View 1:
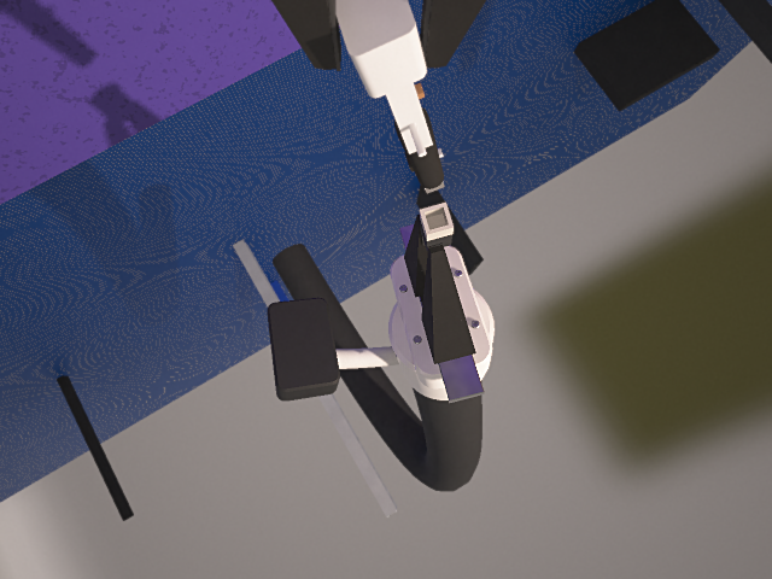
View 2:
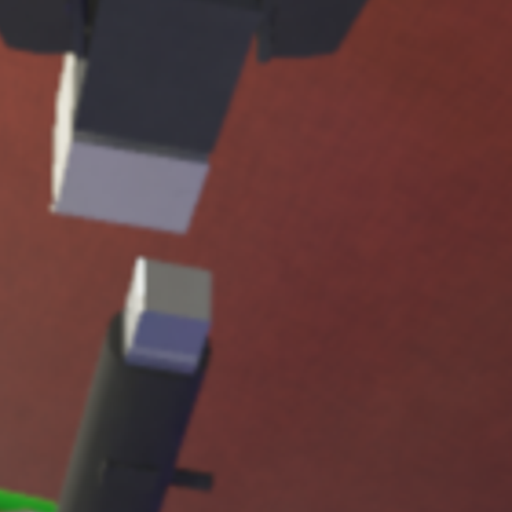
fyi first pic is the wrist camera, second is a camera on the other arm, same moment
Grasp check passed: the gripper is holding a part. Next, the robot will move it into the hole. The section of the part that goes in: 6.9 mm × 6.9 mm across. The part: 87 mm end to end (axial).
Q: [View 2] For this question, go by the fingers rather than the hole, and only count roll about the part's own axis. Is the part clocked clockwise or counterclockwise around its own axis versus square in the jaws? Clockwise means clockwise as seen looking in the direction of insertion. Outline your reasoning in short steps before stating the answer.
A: Across its leading end, its midline runs from (140, 283) to (210, 295)
Square in the fingers, that would run from (141, 290) to (209, 288)
So it's rolled about 16° counterclockwise
Answer: Counterclockwise

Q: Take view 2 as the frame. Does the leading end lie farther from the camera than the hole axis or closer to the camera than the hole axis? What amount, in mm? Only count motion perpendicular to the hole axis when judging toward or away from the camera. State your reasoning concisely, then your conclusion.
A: View 2: leading end at (175, 289), hole at (121, 168)
View 1: leading end at (433, 182), hole at (436, 218)
Let g be the gap along the axis, d the offset away from view 2's camera, and s the offset to the right in view 2
s ≈ 7.8 mm
In view 2 it looks 8.7 mm out along the axis: 0.67 g - 0.74 d + 0.03 s = 8.7
In view 1 it looks 13.0 mm out along the axis: 0.36 g + 0.49 d + 0.79 s = 13.0
Solving: g = 15.5 mm, d = 2.6 mm
Answer: 2.6 mm farther

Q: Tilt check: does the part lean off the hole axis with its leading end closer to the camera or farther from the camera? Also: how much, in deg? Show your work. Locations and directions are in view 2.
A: Leading end at (175, 289)
30 mm back along its center line: (115, 485)
If it were straight, that would be at (116, 451)
The difference has a component of 34.2 px closer to the camera
At about 7.6 px/mm, that's 34.2 / 7.6 = 4.5 mm
Its tail end leans asin(4.5 / 30) = 9° that way, so its leading end points farther from the camera
Answer: 9° farther
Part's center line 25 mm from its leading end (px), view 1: (422, 151)
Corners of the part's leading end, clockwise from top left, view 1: (421, 177), (439, 170), (444, 187), (427, 194)
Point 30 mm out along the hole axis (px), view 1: (438, 185)
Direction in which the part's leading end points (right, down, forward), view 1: [0.25, 0.15, 0.96]
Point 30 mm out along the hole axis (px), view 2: (66, 371)
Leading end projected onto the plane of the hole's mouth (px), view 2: (216, 177)
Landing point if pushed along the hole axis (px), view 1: (432, 199)

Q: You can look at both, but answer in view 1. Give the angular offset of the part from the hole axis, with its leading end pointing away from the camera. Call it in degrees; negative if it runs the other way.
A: 3

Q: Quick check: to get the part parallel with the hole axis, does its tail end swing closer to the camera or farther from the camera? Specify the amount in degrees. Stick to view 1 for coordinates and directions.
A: 3° farther

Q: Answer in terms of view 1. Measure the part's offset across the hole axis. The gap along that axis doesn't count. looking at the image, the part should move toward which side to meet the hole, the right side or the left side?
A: the right side
